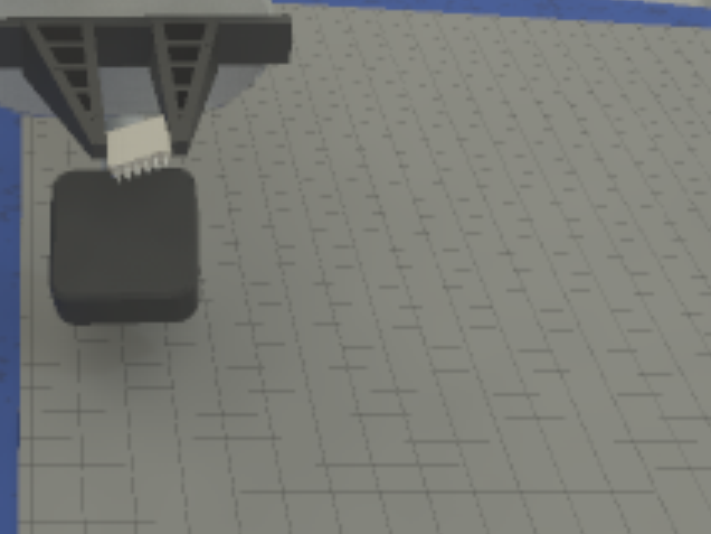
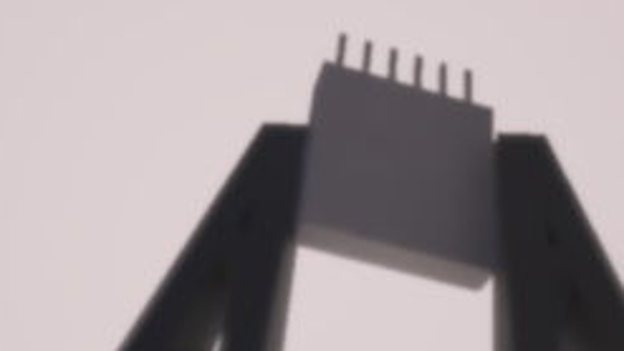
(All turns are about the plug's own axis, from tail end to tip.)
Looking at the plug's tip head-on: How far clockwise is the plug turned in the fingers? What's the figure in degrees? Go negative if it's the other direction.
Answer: -18
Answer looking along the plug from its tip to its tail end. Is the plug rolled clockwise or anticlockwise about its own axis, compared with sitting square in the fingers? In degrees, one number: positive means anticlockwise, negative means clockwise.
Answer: 18
